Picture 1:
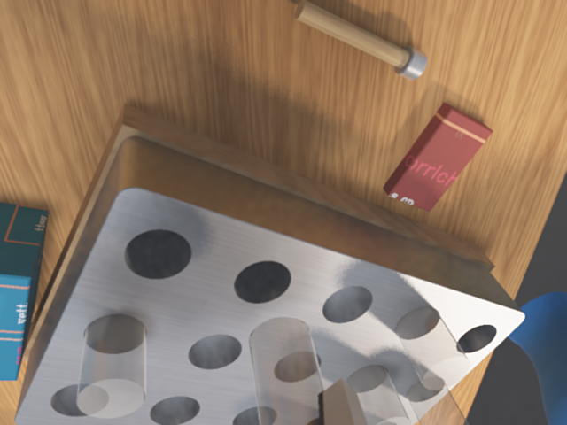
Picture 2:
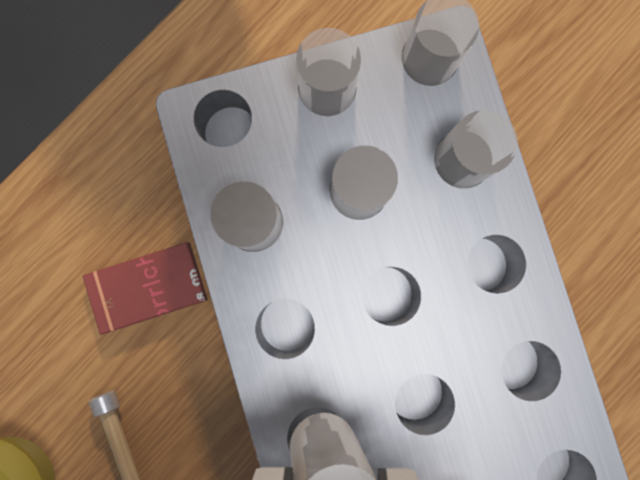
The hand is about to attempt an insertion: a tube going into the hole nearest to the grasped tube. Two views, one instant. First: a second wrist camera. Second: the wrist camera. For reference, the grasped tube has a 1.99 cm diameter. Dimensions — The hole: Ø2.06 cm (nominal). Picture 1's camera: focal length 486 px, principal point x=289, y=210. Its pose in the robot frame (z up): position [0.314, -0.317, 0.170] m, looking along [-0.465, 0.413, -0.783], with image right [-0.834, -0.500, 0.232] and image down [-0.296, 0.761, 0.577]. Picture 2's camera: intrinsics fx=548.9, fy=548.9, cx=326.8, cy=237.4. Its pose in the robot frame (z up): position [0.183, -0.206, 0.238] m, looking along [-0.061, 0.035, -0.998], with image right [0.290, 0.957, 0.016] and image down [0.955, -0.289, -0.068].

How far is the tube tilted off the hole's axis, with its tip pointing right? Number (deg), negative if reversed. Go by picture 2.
-4.4
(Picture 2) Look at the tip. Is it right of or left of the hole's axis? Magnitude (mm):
2 mm right
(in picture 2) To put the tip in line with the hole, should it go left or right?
Left
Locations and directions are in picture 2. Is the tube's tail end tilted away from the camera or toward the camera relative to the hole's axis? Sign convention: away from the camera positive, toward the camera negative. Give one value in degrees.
+0.1
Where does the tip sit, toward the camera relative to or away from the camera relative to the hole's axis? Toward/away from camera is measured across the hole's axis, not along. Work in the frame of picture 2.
Toward
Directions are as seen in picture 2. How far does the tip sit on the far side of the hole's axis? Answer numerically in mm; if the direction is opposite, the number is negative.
-4
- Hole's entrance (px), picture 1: x=262, y=282
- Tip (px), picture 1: x=279, y=334
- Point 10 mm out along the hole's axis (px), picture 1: x=268, y=303
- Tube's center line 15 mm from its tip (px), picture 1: x=287, y=375
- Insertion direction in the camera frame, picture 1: [-0.23, -0.58, 0.78]
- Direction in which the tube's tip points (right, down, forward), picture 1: [-0.18, -0.62, 0.76]
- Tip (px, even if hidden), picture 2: x=322, y=445
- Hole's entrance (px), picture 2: x=317, y=438
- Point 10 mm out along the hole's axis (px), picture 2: x=317, y=447
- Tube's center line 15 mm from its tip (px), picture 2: x=327, y=462
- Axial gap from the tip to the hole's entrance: 21 mm
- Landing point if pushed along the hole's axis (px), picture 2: x=322, y=427
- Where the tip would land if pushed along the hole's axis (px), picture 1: x=266, y=290
